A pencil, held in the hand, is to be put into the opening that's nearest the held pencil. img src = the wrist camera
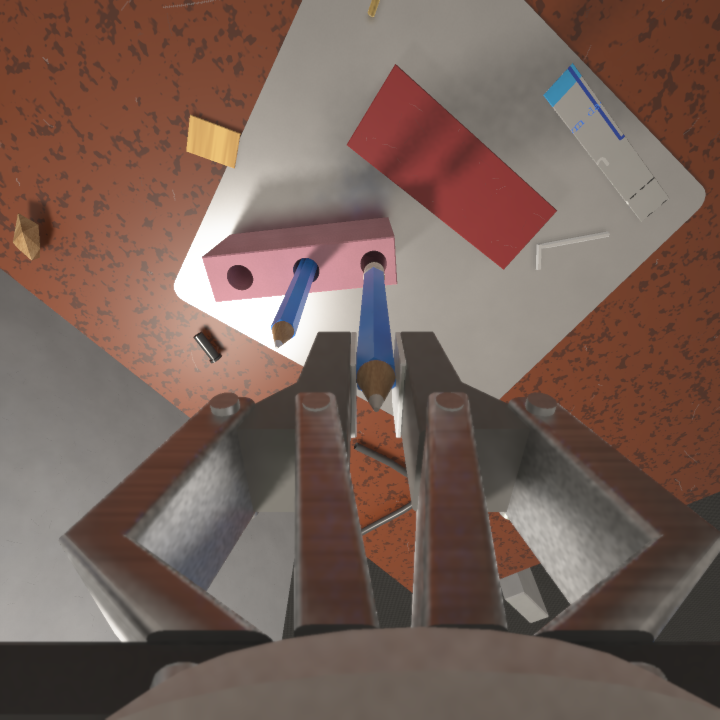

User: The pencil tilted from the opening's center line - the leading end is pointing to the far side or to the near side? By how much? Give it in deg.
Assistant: Far side, 6 degrees

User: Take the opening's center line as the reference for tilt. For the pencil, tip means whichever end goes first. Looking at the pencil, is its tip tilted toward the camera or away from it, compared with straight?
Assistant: away

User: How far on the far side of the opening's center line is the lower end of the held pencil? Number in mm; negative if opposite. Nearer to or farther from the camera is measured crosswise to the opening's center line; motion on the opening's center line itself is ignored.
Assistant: -3

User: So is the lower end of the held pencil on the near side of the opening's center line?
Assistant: Yes

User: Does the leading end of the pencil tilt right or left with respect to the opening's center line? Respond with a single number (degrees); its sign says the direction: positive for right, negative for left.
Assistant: 1

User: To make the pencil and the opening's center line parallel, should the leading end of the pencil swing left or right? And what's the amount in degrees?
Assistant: Left, 1 degree

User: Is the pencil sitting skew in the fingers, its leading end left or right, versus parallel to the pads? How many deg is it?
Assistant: Right, 2 degrees

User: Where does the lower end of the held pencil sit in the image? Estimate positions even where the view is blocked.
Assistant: [374, 272]

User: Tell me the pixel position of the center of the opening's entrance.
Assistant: [373, 264]

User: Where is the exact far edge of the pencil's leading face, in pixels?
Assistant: [374, 280]

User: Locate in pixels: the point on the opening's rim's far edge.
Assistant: [374, 276]

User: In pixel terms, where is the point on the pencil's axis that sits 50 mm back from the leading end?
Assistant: [374, 298]

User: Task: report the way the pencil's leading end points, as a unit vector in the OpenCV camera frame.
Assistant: [0.03, -0.41, 0.91]

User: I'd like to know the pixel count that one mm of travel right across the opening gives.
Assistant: 1.8

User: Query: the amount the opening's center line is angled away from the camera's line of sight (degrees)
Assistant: 17 degrees

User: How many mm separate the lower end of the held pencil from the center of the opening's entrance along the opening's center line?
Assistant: 24 mm

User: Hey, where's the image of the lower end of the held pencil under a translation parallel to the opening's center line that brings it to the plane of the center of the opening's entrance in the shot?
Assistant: [372, 258]

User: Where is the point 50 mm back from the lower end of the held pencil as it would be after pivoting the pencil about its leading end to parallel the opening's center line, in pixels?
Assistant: [378, 311]

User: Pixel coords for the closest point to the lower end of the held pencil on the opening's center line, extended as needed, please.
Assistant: [375, 277]
